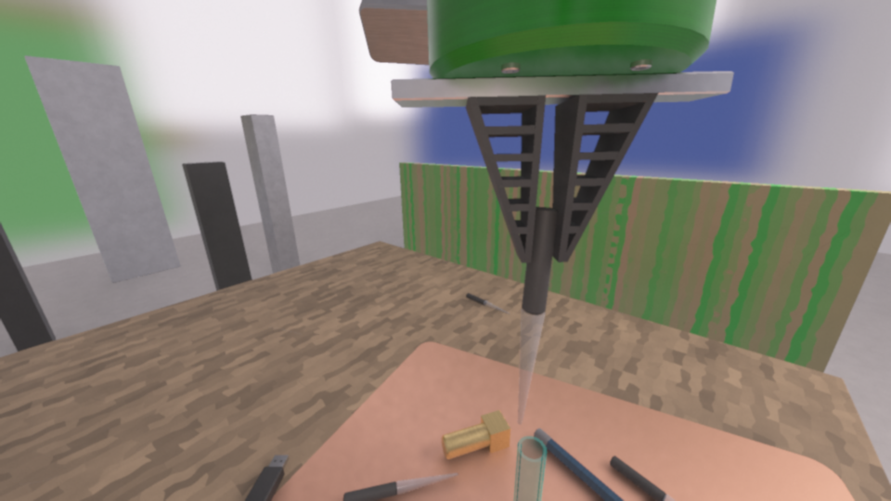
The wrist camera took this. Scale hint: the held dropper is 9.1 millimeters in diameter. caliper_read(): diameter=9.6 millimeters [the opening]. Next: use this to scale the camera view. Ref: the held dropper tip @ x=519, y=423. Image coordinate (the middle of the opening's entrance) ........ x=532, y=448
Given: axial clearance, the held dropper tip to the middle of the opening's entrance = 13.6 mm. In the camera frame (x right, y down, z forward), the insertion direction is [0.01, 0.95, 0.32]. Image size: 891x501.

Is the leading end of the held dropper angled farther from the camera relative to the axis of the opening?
No
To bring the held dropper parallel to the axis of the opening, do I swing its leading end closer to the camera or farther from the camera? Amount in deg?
10° farther
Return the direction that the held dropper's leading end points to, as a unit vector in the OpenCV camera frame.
[-0.07, 0.98, 0.18]
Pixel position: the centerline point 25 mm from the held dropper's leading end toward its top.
x=526, y=368
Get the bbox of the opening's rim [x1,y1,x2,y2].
[520, 438, 543, 459]
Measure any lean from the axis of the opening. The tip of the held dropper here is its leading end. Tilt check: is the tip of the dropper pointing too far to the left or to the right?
left
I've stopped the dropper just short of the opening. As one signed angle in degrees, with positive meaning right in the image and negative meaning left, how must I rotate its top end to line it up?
-2°
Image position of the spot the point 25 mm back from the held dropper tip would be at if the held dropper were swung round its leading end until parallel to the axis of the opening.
x=523, y=373
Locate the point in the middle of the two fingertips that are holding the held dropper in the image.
x=541, y=258
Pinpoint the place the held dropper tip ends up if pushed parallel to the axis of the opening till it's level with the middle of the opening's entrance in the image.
x=517, y=447
